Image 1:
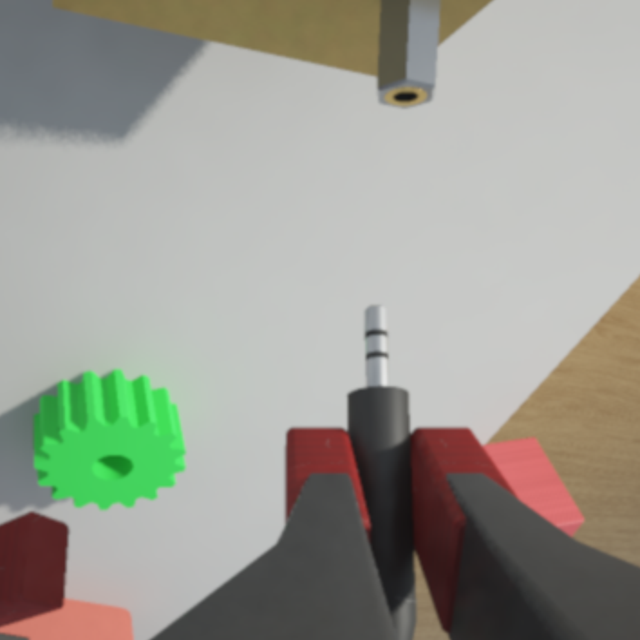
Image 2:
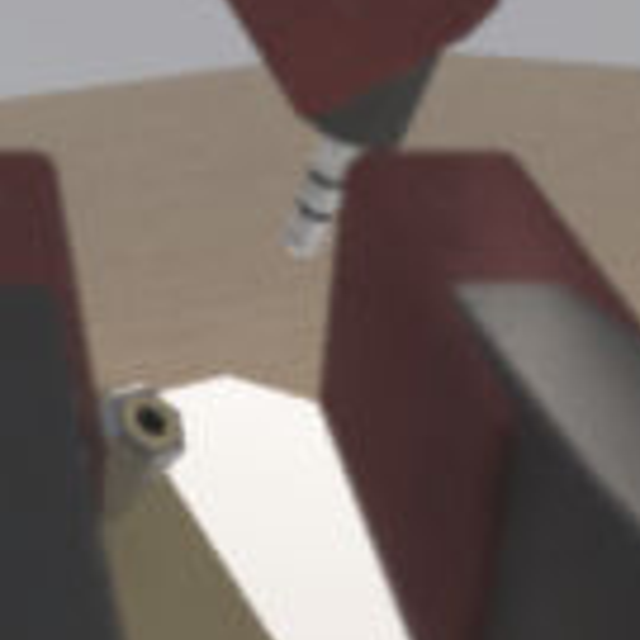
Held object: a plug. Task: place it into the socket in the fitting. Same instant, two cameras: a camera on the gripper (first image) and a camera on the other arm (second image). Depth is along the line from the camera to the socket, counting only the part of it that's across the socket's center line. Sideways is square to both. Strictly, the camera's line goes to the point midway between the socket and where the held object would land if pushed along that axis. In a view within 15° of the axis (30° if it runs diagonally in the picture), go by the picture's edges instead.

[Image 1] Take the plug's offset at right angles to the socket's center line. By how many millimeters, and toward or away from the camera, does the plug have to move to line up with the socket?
1.5 mm away from the camera.

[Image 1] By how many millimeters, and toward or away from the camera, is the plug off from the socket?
1.5 mm toward the camera.

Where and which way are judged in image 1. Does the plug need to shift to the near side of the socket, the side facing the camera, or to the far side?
far

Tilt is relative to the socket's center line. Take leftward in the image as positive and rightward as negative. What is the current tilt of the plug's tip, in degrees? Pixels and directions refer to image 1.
4°

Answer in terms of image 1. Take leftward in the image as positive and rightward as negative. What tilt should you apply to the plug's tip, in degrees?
-4°

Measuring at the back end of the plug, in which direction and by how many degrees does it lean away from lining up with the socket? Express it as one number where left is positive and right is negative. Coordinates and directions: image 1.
-4°

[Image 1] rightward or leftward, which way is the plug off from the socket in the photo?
leftward

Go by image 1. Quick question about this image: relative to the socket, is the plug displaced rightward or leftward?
It's displaced leftward.

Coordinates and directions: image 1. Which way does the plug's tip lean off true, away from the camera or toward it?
Away
